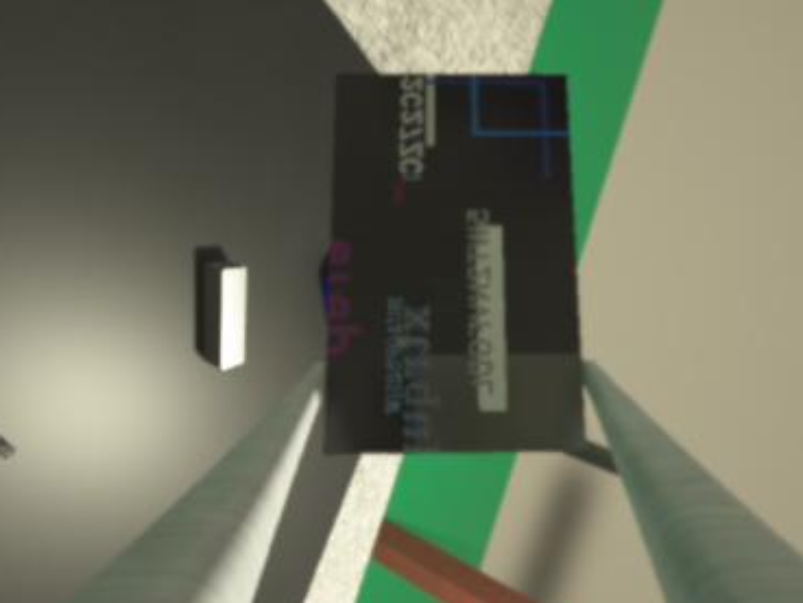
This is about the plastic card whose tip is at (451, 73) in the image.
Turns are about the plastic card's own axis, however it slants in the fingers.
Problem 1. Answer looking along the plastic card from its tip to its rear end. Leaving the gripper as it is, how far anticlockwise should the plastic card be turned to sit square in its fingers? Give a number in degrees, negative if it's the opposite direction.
-1
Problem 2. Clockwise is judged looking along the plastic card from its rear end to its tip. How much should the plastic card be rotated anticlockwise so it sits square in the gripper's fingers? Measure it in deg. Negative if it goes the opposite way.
1
